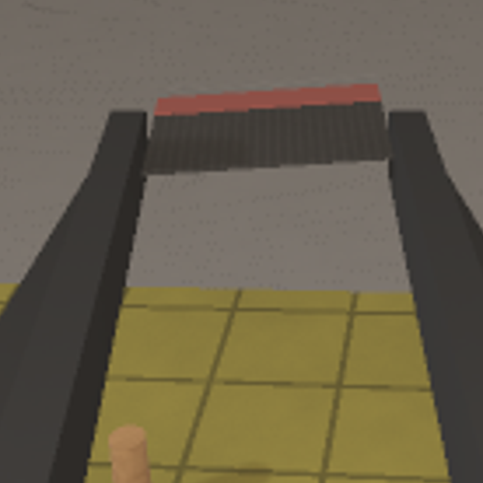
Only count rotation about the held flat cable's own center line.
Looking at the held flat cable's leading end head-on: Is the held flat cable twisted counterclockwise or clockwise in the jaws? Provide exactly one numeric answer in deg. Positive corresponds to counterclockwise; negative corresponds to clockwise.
-4
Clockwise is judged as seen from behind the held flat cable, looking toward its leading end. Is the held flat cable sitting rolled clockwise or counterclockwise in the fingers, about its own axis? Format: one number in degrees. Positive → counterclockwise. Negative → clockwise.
4
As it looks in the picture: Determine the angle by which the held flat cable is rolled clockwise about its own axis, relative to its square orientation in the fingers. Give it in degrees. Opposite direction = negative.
-4
